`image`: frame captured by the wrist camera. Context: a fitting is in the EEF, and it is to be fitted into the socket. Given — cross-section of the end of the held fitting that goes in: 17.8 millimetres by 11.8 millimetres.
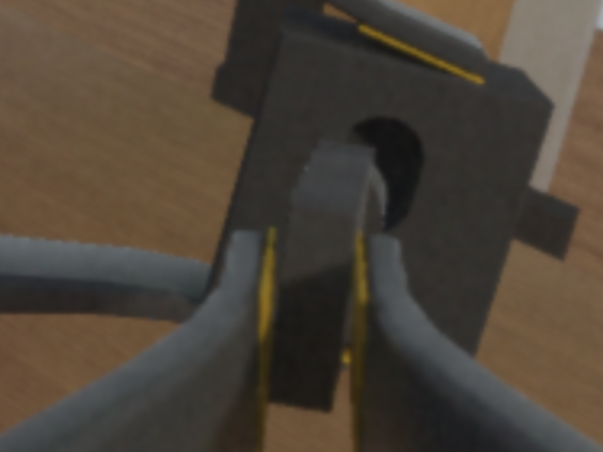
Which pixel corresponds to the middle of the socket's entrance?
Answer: (375, 176)

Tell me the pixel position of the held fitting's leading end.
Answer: (339, 215)

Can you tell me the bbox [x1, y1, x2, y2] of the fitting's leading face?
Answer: [295, 153, 383, 276]

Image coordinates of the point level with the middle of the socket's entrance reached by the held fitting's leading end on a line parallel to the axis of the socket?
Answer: (337, 172)

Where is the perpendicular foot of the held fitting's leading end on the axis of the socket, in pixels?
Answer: (382, 219)

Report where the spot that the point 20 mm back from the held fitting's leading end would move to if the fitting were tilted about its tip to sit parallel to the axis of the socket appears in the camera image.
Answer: (341, 264)

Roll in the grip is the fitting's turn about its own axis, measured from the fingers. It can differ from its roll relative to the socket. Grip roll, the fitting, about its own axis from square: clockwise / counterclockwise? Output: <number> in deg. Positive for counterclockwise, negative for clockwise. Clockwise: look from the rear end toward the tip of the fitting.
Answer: -5.7

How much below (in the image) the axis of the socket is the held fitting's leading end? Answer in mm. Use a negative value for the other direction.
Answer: -0.6

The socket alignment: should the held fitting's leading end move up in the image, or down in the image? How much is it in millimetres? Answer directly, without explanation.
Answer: 0.6 mm down

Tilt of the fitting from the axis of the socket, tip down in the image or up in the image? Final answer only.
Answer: down

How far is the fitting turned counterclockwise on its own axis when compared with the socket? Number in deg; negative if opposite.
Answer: +8.6

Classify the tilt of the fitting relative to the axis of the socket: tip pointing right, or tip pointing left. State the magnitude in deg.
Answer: 5.3 degrees right

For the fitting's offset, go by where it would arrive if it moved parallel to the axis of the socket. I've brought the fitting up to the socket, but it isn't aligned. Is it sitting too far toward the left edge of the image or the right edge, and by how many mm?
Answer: The left edge, 5.7 mm
